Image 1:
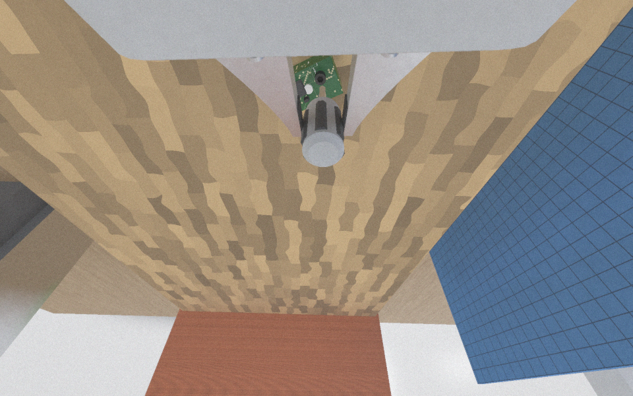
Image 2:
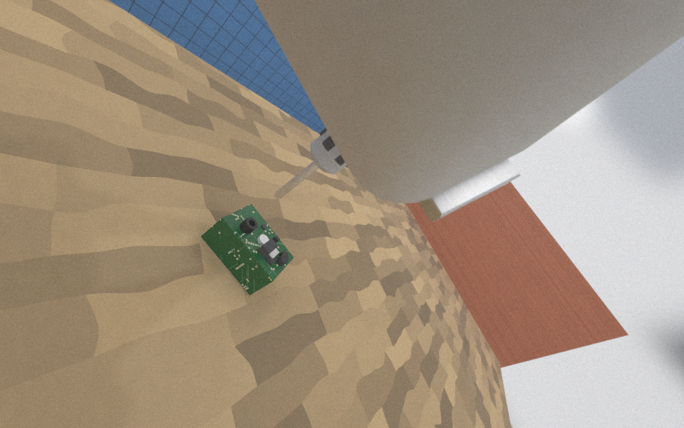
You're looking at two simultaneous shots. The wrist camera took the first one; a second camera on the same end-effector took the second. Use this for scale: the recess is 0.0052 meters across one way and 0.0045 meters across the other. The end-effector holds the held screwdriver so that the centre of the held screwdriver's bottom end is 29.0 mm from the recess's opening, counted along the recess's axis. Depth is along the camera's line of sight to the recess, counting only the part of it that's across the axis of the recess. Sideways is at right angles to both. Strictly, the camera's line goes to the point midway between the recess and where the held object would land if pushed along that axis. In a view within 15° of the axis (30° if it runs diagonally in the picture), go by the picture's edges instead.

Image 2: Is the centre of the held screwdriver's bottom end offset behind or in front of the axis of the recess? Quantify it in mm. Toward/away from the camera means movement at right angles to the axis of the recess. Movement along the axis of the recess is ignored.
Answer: in front, 2.9 mm

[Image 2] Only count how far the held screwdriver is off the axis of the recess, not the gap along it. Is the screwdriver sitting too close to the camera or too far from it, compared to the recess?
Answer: Too close
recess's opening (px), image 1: (320, 79)
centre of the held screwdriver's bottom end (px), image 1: (322, 88)
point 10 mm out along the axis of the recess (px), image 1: (320, 84)
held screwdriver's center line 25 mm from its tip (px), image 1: (322, 104)
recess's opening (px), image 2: (252, 223)
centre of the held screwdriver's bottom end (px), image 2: (277, 196)
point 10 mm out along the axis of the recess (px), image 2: (262, 215)
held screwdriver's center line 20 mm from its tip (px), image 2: (301, 176)
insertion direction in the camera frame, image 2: [-0.77, 0.51, 0.39]
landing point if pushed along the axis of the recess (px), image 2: (246, 221)
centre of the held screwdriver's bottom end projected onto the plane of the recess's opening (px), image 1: (322, 73)
